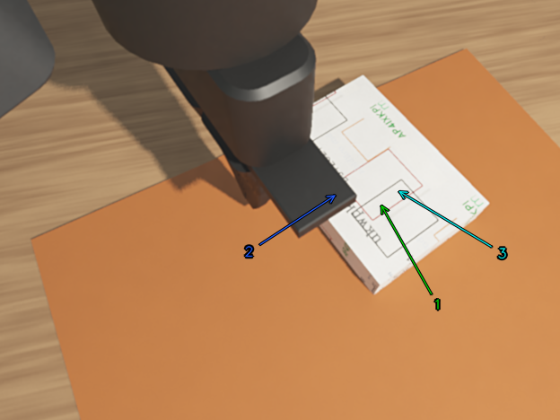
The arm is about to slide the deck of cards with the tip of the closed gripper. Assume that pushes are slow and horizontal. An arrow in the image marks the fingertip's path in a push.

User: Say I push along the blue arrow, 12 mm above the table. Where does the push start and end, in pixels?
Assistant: From (259, 244) to (334, 195)

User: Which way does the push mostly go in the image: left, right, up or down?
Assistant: right

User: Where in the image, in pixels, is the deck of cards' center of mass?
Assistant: (367, 176)

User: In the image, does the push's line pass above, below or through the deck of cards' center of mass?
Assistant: Through it

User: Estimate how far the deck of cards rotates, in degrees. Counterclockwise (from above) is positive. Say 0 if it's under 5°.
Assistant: 0
